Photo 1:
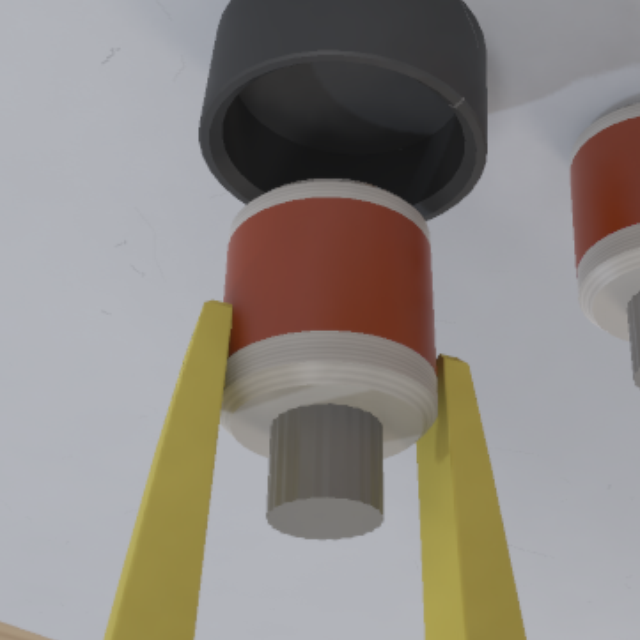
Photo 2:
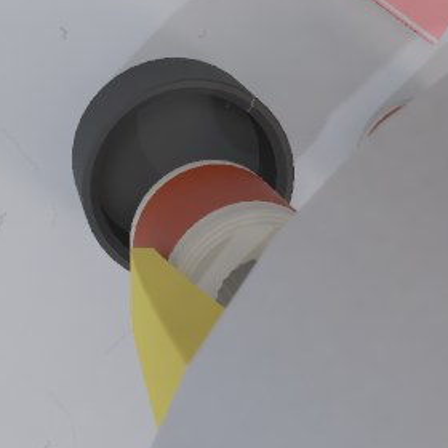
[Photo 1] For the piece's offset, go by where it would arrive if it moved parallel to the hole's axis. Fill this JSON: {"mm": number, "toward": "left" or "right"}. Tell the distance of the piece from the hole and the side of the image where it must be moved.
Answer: {"mm": 0.8, "toward": "right"}
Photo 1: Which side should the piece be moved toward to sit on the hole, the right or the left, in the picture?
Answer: right
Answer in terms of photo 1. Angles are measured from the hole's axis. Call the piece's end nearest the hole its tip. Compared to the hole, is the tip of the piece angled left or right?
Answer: Left.
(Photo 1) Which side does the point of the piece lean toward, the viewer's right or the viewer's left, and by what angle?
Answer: The viewer's left, 4°
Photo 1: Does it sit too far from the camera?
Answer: Yes.
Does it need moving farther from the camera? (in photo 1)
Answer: No.
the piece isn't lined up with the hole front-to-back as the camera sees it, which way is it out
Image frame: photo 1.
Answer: back, away from the camera
